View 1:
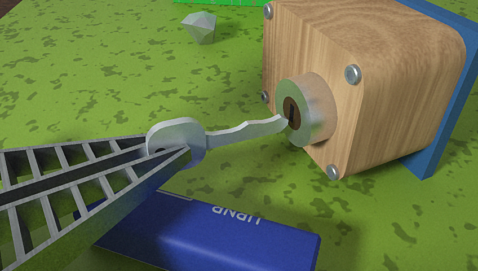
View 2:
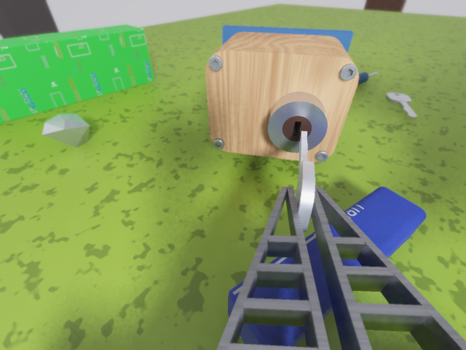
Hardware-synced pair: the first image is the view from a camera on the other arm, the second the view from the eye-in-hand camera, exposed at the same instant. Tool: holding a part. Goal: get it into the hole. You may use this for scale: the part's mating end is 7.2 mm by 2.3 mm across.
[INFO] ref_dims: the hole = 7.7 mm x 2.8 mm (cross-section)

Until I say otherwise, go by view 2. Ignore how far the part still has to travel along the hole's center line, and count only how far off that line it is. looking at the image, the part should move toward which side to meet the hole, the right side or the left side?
the left side
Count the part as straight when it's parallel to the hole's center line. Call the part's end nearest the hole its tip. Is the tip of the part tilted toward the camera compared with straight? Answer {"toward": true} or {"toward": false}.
{"toward": false}
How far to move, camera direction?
0.8 mm toward the camera.
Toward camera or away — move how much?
0.8 mm toward the camera.
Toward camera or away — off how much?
0.8 mm away from the camera.
